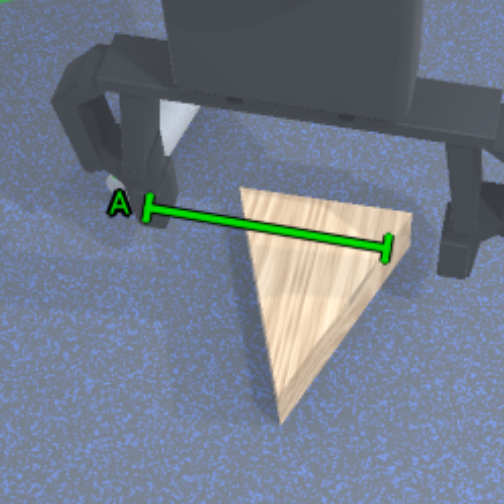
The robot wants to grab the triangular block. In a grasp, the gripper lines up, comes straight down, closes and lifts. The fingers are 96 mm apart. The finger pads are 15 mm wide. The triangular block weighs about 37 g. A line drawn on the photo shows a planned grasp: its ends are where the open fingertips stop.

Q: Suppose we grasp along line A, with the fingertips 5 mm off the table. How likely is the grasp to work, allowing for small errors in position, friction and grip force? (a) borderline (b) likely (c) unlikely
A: c
